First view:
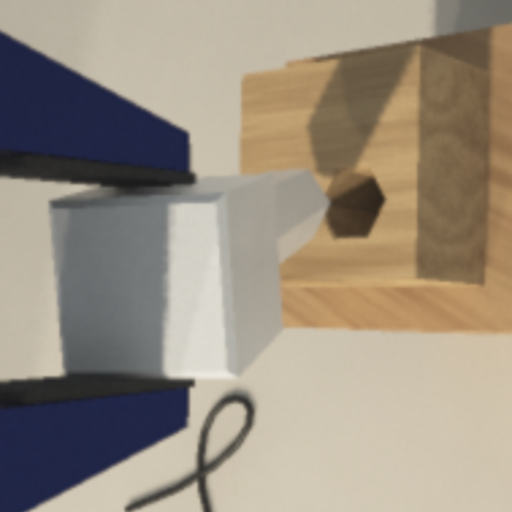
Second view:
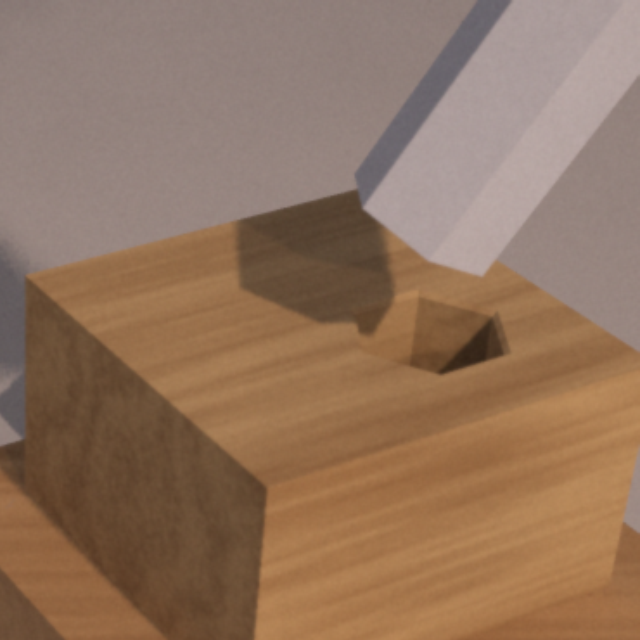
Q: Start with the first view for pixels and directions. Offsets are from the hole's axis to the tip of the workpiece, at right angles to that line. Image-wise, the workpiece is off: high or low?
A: Low

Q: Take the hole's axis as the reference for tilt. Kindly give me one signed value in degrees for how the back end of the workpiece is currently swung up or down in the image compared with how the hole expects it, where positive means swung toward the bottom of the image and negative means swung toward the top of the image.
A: +8°

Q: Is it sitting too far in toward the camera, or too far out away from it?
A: Too far out away from it

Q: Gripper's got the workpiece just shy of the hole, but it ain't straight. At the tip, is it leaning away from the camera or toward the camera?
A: Away
